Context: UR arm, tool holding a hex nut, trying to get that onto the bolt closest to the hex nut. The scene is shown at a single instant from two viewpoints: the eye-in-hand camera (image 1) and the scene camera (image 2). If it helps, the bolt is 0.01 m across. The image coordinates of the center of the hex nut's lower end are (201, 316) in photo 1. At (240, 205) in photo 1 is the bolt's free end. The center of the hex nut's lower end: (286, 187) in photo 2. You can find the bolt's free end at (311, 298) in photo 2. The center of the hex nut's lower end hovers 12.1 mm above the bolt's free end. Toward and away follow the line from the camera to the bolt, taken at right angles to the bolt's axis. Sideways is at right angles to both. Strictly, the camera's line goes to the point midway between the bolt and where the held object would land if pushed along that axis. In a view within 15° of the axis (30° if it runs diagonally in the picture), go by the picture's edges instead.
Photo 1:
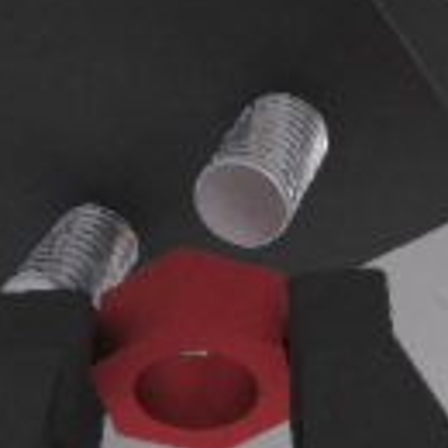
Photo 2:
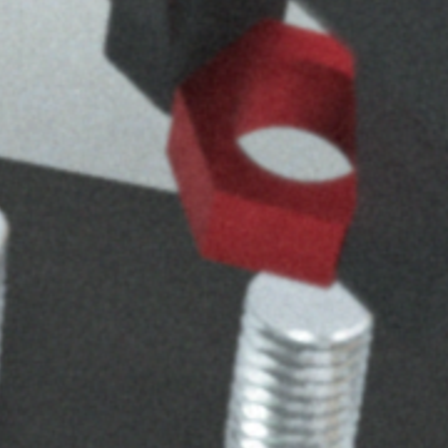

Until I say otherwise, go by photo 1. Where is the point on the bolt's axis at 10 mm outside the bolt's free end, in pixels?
(206, 260)
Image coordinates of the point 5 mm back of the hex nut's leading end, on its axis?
(198, 359)
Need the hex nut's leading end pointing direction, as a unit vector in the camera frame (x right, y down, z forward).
[-0.05, -0.66, 0.75]
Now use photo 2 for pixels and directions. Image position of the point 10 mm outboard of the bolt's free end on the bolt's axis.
(327, 190)
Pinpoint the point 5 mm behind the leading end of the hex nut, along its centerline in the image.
(296, 147)
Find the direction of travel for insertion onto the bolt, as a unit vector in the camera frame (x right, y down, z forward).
[-0.08, 0.87, 0.49]
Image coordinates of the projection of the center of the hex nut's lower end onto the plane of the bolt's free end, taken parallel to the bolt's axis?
(267, 319)
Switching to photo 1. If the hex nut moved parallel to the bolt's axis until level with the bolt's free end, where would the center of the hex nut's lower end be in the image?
(242, 245)
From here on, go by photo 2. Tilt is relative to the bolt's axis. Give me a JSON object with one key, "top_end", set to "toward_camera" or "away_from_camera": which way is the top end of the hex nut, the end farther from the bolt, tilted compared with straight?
{"top_end": "toward_camera"}
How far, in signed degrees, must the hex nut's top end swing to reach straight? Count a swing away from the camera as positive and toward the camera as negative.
+20°
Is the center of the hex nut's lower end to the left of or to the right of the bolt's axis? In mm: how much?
Left, 3.0 mm
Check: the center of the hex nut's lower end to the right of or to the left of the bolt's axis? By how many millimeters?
Left, 3.0 mm
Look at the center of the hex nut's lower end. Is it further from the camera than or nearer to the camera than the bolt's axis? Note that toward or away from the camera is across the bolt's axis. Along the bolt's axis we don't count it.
Nearer
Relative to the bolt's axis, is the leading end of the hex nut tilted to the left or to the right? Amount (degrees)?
Left, 4°
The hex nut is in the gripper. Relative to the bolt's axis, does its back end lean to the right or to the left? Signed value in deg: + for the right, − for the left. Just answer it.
4
